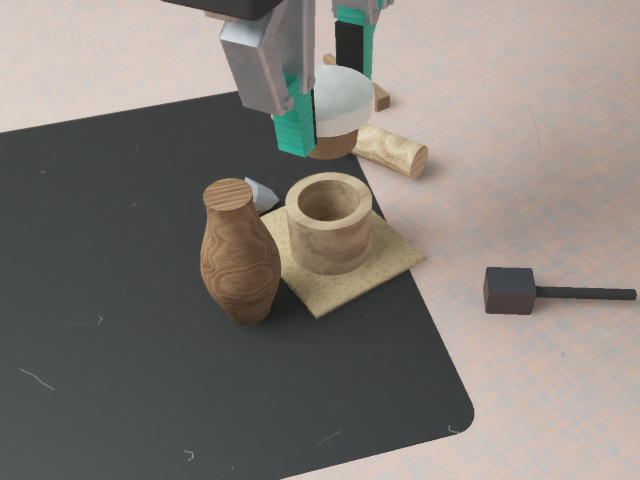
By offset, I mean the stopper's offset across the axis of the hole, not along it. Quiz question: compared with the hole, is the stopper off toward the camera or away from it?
Toward it
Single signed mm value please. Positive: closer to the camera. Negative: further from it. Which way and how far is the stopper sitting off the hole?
4.5
